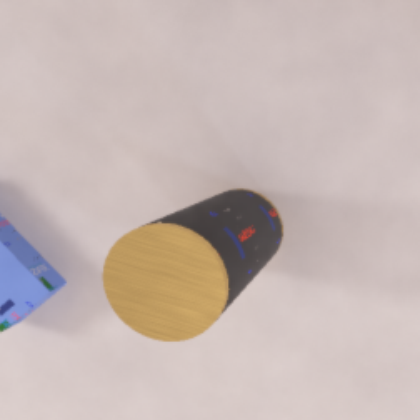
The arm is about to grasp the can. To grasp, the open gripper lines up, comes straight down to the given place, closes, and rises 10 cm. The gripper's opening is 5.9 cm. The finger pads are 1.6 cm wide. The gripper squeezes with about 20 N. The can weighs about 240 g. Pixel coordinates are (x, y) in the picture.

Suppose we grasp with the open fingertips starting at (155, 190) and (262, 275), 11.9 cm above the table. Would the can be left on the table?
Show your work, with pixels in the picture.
Way in: clear.
The fingers overlap it by 1.5 cm from their tips.
They meet a corner or a slope.
That's too steep for friction to hold.
Answer: Yes.
